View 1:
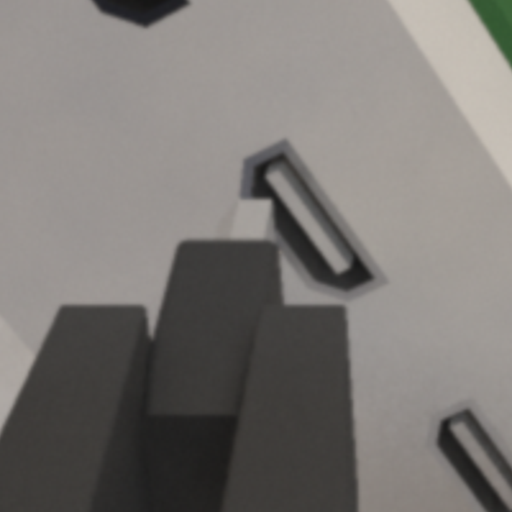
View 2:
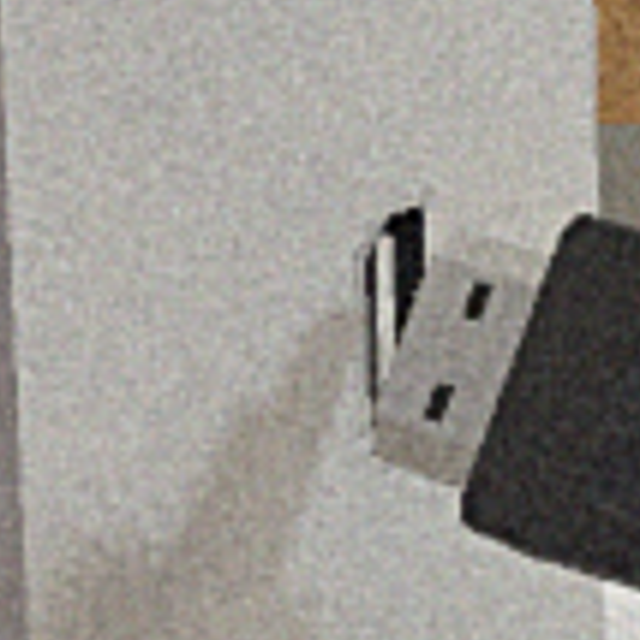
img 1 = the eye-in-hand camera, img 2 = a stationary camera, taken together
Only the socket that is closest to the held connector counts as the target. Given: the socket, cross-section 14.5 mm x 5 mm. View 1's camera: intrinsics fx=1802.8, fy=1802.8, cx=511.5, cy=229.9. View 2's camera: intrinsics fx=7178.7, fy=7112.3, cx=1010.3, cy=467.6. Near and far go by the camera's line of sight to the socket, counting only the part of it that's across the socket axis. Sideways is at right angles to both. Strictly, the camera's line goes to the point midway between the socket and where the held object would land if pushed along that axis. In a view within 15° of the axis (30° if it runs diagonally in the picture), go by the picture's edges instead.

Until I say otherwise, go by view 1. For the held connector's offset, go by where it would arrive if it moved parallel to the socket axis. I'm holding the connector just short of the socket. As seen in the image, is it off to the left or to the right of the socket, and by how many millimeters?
To the left, 3 mm
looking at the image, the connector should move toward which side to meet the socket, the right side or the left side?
the right side
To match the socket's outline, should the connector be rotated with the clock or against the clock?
against
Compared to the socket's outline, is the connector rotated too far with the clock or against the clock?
with
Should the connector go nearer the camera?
Yes
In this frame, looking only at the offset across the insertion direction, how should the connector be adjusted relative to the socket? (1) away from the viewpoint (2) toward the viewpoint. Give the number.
2
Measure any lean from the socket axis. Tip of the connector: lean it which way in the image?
Right
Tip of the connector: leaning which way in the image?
Left
